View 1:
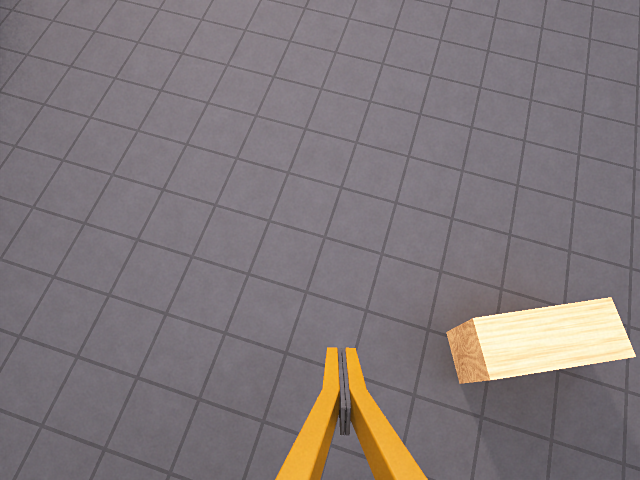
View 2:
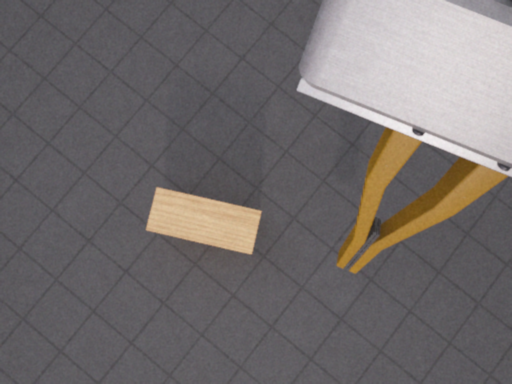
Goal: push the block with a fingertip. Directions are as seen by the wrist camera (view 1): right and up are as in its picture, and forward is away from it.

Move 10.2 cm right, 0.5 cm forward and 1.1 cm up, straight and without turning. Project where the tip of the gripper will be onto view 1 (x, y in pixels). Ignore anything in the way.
(566, 331)

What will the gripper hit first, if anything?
The block
